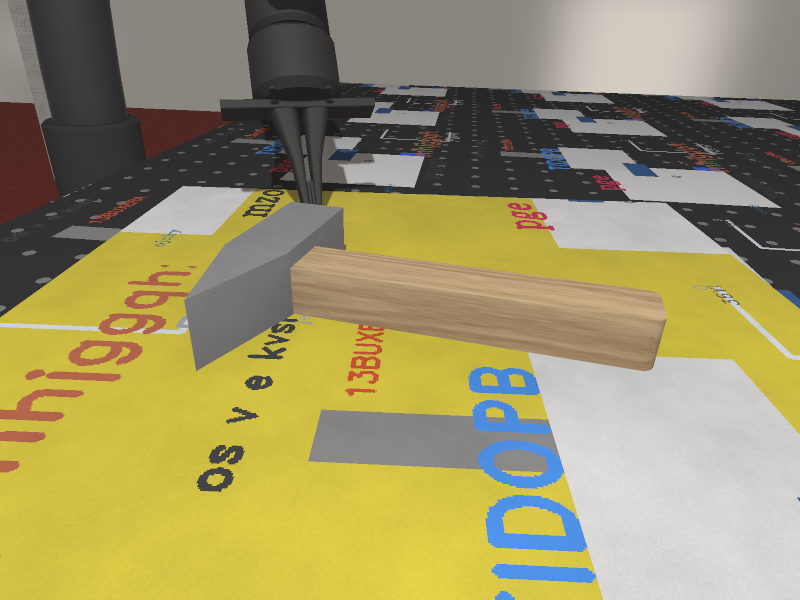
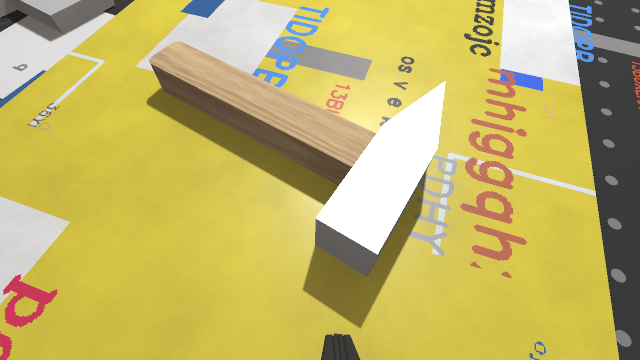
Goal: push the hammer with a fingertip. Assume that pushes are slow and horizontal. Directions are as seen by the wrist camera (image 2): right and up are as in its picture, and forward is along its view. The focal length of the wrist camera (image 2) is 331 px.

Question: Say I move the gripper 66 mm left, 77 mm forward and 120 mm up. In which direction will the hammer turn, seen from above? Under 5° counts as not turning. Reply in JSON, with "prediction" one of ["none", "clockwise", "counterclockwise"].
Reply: {"prediction": "clockwise"}

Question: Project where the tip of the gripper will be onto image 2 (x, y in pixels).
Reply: [227, 98]

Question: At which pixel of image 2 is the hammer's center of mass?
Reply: [375, 171]

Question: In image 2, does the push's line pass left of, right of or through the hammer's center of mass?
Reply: Left of it
